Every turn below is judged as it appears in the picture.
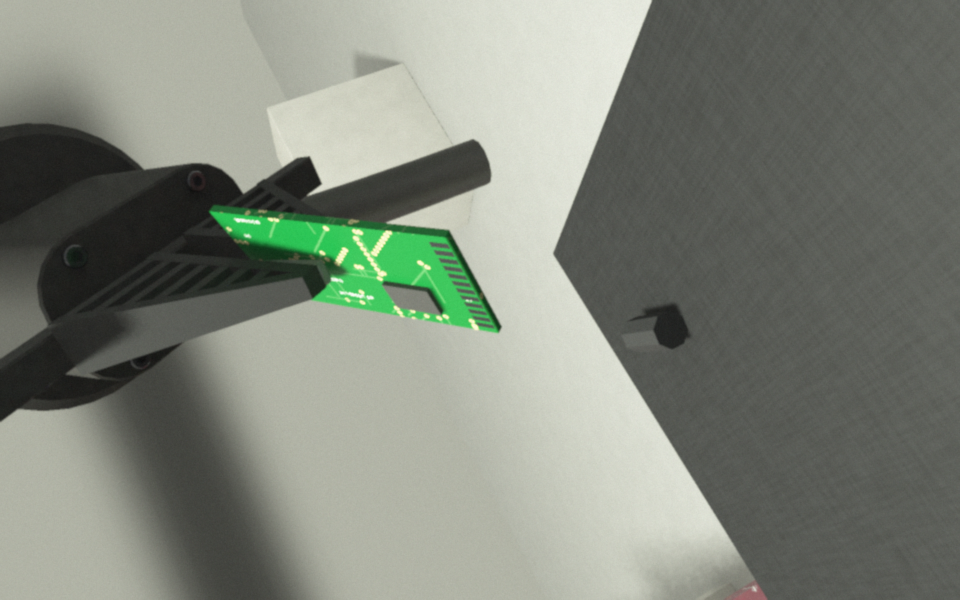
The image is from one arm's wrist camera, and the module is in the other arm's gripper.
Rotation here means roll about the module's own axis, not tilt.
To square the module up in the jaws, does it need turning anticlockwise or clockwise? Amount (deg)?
18.6 degrees clockwise
